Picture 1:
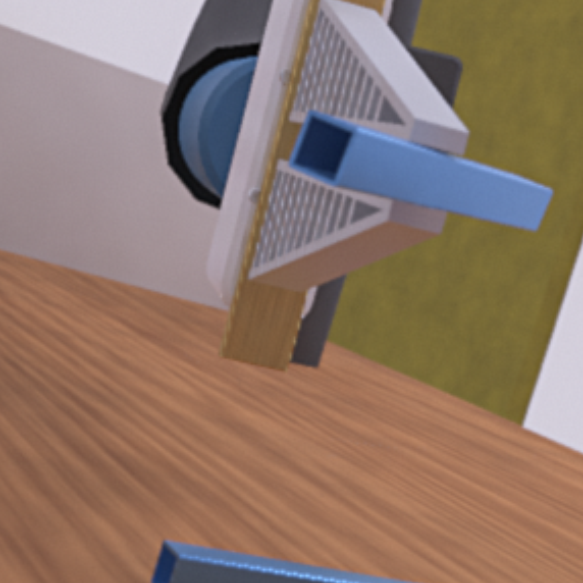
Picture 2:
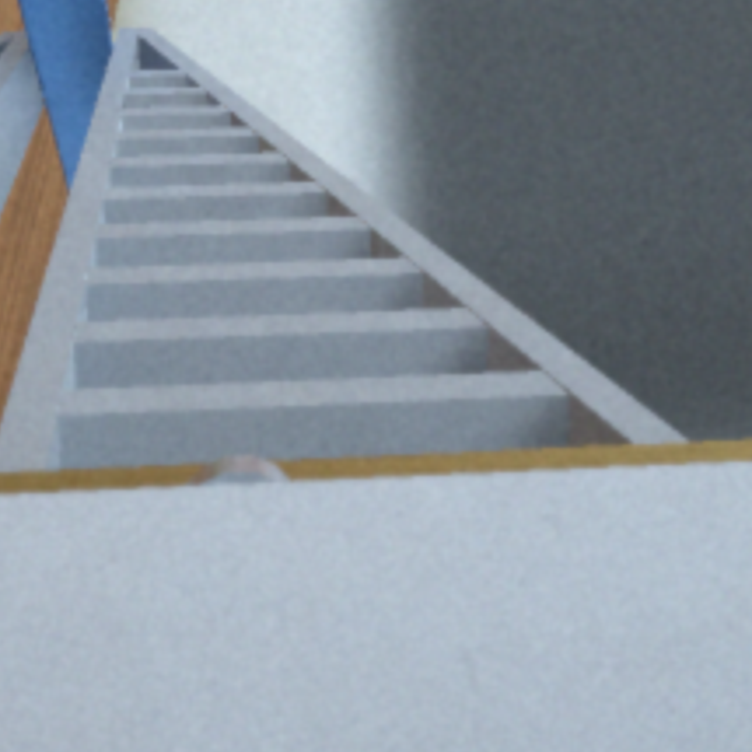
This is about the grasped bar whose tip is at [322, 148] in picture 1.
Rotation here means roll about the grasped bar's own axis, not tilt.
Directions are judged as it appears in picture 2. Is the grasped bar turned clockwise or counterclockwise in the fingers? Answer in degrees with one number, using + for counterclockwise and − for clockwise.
7
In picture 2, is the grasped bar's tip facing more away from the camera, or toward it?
Away
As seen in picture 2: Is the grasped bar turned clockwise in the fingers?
No
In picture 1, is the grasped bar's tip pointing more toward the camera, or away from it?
Toward
